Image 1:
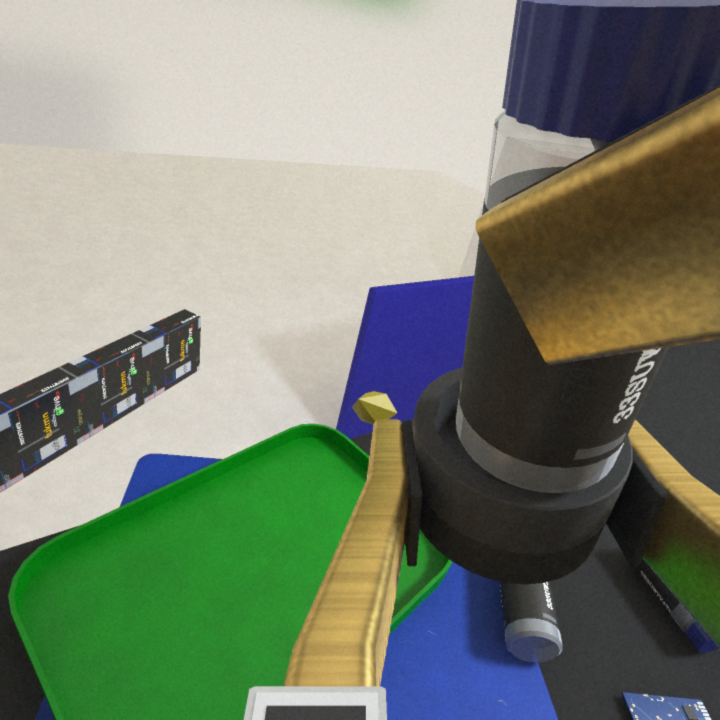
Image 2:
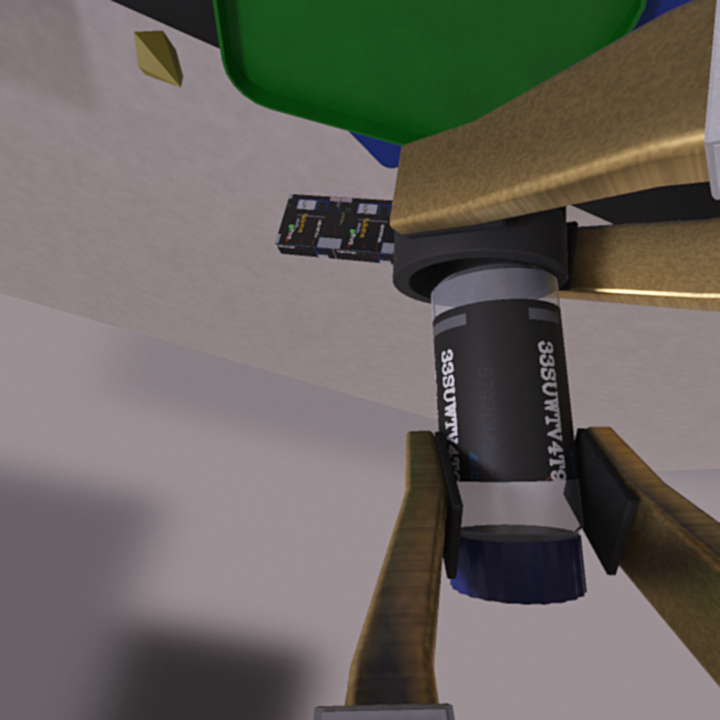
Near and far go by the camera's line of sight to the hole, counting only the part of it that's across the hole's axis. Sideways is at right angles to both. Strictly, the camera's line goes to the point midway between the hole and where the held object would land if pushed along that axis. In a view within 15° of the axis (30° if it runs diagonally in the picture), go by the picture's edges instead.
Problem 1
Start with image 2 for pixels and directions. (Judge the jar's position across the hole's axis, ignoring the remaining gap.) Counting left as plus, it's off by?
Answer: -4 mm
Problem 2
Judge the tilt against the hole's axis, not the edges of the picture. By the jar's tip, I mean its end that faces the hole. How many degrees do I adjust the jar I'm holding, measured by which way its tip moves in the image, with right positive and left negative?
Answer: 5°
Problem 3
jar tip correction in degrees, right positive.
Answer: 5
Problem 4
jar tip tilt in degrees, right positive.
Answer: -5
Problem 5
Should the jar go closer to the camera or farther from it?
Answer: Farther
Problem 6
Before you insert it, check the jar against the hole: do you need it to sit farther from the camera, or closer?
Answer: Farther
